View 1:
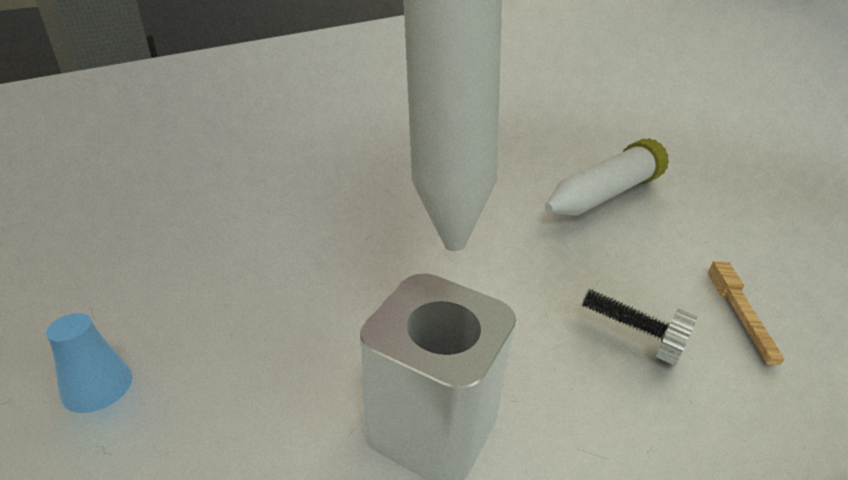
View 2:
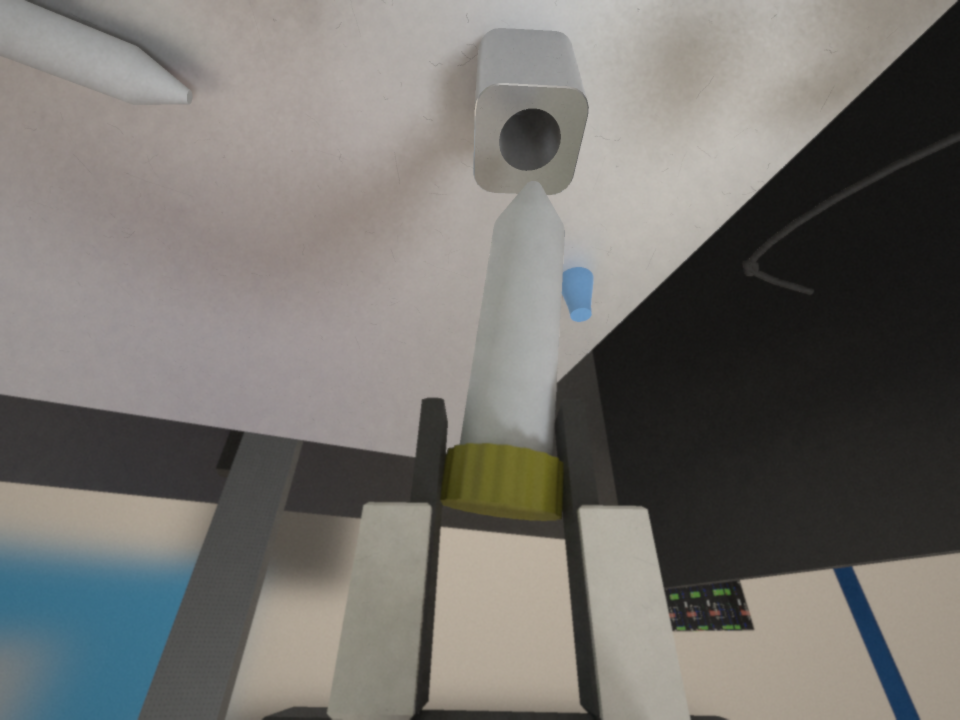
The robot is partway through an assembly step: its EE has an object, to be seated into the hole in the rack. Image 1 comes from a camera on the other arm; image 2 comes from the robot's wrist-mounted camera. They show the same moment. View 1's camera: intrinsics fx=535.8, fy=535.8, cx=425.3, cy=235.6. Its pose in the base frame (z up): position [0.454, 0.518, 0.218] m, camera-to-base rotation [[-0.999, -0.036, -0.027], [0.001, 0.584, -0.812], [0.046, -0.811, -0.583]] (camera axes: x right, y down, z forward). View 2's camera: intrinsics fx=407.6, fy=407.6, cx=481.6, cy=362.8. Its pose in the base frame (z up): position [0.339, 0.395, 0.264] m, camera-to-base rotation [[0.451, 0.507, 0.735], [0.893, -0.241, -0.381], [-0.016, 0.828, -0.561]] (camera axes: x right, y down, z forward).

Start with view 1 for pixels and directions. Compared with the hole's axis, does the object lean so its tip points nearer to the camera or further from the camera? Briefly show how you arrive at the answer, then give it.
If it were straight, the object would be seen about 53° from end-on
It's seen about 63° from end-on
Its back end leans 63 - 53 = 10° further from the camera, so its tip points nearer to the camera
=> nearer
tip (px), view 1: [454, 246]
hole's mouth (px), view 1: [443, 326]
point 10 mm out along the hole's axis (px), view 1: [445, 308]
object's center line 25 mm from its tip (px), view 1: [454, 180]
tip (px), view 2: [533, 187]
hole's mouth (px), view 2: [529, 141]
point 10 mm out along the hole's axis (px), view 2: [530, 152]
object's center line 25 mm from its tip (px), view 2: [528, 232]
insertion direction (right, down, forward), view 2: [0.02, -0.83, 0.56]
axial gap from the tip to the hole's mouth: 39.8 mm
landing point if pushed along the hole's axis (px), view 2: [528, 139]
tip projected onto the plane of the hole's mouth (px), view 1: [447, 326]
